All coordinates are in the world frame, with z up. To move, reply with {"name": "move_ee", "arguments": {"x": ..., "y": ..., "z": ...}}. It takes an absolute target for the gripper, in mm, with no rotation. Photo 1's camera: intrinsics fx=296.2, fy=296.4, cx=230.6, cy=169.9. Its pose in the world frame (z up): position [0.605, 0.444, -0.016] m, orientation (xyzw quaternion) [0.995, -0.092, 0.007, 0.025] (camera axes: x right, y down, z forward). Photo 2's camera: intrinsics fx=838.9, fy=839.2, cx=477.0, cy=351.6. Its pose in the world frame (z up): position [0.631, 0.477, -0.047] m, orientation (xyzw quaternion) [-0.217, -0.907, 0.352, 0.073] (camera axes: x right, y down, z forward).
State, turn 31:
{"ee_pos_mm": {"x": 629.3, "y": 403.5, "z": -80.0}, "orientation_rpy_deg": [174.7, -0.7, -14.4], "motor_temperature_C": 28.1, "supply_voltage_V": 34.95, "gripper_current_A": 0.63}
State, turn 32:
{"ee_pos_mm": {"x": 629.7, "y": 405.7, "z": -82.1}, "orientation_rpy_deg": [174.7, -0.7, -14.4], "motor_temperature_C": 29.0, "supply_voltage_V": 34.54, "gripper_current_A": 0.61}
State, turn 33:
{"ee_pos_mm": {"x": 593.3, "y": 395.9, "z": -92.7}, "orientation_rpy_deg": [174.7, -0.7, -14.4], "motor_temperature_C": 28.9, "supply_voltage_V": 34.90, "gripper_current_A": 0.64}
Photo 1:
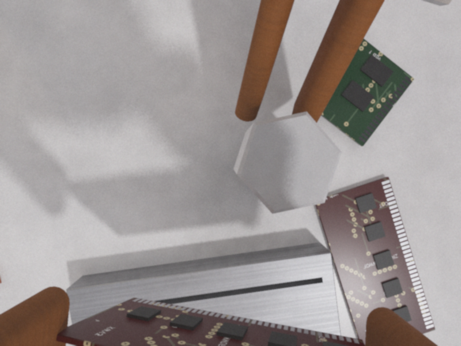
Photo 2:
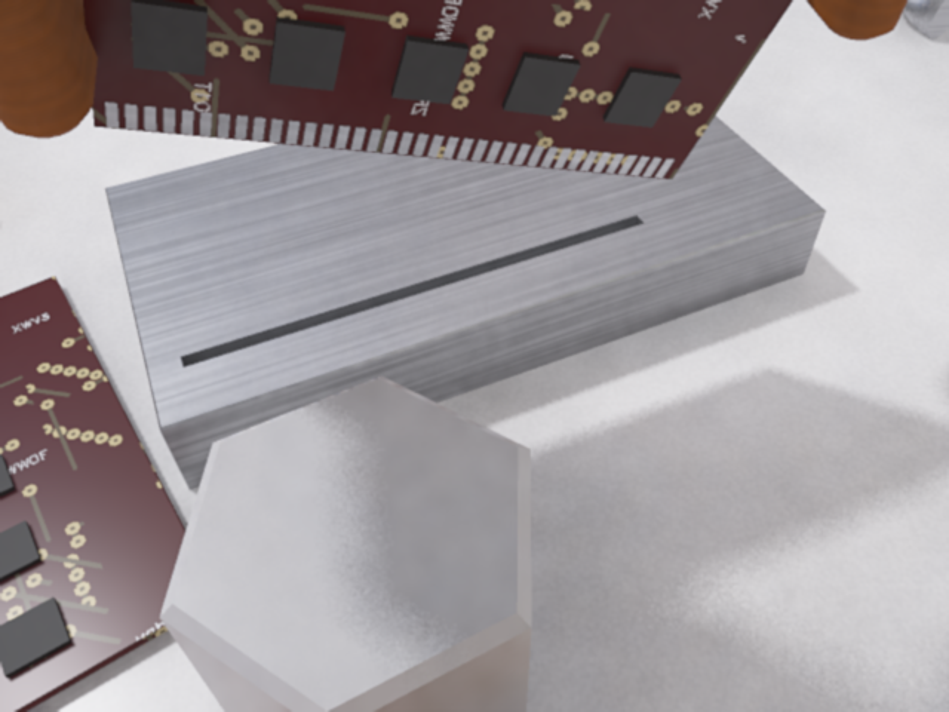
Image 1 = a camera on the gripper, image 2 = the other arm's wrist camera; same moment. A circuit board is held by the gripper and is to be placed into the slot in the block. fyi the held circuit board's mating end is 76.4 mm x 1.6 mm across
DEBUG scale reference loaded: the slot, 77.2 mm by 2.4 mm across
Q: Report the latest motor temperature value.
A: 28.9 C
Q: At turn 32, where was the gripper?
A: {"x": 629.7, "y": 405.7, "z": -82.1}
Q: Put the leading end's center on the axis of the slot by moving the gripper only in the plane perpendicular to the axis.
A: {"name": "move_ee", "arguments": {"x": 591.8, "y": 391.9, "z": -92.7}}
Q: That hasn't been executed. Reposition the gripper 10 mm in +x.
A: {"name": "move_ee", "arguments": {"x": 603.3, "y": 395.9, "z": -92.7}}
